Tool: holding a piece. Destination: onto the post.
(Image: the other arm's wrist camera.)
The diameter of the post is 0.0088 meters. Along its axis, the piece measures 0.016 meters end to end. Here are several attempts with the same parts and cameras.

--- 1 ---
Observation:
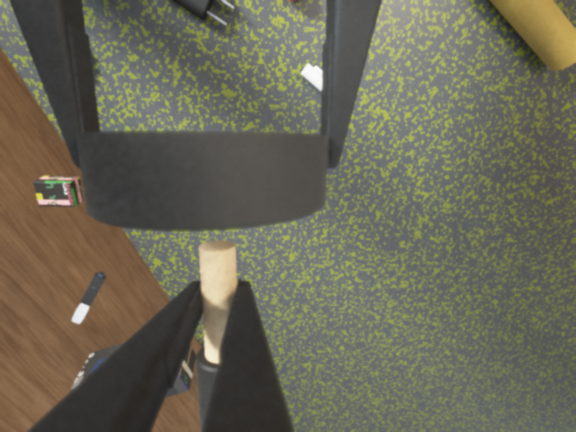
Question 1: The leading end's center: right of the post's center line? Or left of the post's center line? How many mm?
0 mm
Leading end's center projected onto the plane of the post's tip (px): [217, 245]
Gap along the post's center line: 11 mm

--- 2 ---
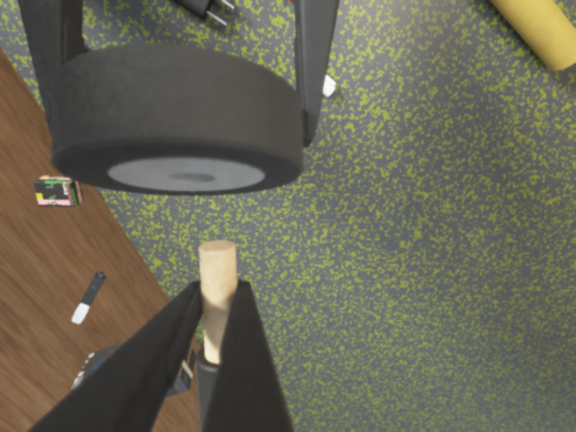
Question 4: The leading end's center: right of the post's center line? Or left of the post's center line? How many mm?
5 mm left
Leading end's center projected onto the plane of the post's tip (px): [195, 246]
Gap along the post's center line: 17 mm
